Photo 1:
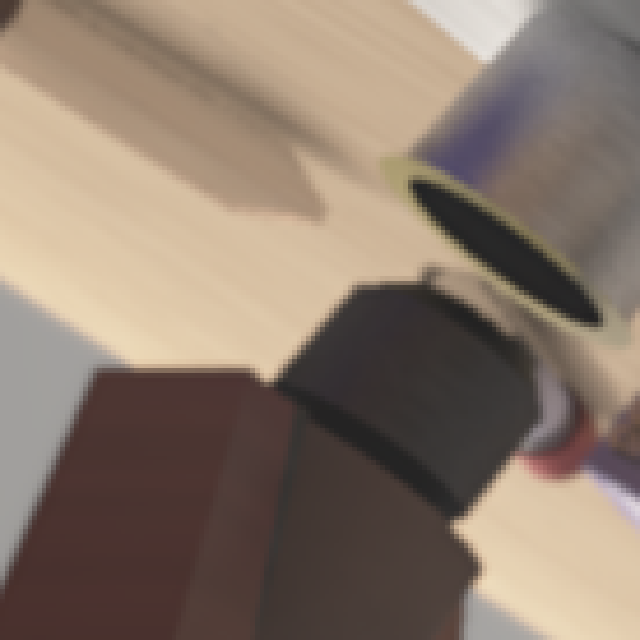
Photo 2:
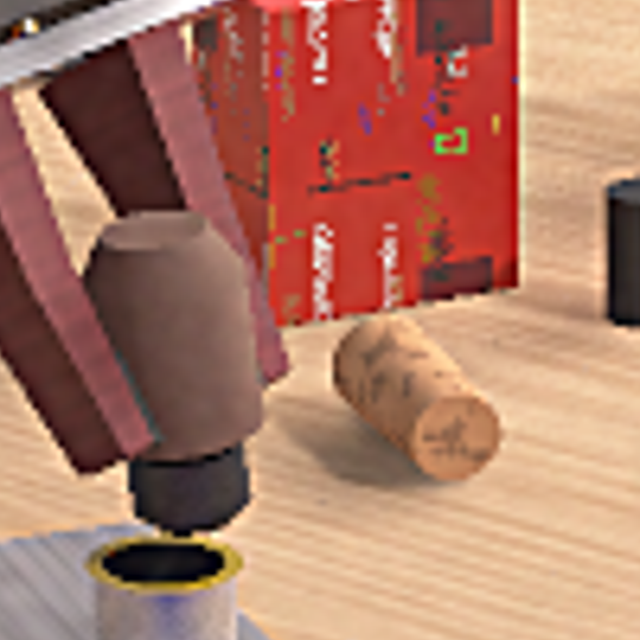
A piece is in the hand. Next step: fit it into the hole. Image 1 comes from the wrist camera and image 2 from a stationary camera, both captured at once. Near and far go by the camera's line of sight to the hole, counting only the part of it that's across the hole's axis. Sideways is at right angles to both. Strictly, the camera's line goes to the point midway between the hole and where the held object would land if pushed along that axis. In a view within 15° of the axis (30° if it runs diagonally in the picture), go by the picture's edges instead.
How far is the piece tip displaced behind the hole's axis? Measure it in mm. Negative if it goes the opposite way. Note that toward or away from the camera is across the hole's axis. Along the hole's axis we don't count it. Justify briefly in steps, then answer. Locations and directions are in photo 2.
Photo 2: tip at (194, 518), hole at (163, 563)
Photo 1: tip at (469, 330), hole at (506, 255)
Let g be the gap along the axis, d the offset away from photo 2's camera, and s the offset to the right in photo 2
s ≈ 4.3 mm
In photo 2 it looks 6.1 mm out along the axis: 0.93 g + 0.37 d = 6.1
In photo 1 it looks 1.5 mm across the axis (right is positive): 0.9 d - 0.43 s = 1.5
Solving: g = 5.1 mm, d = 3.7 mm
Answer: 3.7
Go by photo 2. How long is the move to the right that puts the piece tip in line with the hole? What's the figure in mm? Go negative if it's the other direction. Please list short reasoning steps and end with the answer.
Tip at (194, 518), hole at (163, 563)
Gap along the axis ≈ 5.1 mm
Pushed straight in, it lands at (194, 552)
Its miss has a component of 31.1 px to the right
Scale that way ≈ 7.24 px/mm
Offset = 31.1 / 7.24 = 4.3 mm
Answer: -4.3
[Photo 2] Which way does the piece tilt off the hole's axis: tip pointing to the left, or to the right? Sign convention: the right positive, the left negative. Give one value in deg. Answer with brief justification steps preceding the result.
Tip at (194, 518)
30 mm back along its center line: (166, 318)
If it were straight, that would be at (189, 314)
The difference has a component of 24.1 px to the left
At about 7.35 px/mm, that's 24.1 / 7.35 = 3.3 mm
Its tail end leans asin(3.3 / 30) = 6° that way, so its tip points to the right
Answer: 6
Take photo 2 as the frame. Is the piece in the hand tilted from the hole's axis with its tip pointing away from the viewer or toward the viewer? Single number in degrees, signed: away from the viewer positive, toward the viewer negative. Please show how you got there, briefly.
If it were straight, the piece would be seen about 69° from end-on
It's seen about 66° from end-on
Its tail end leans 69 - 66 = 3° toward the viewer, so its tip points away from the viewer
Answer: 3
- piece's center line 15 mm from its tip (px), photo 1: (334, 494)
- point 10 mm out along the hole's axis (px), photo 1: (414, 363)
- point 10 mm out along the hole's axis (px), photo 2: (162, 495)
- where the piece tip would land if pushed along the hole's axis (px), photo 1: (512, 278)
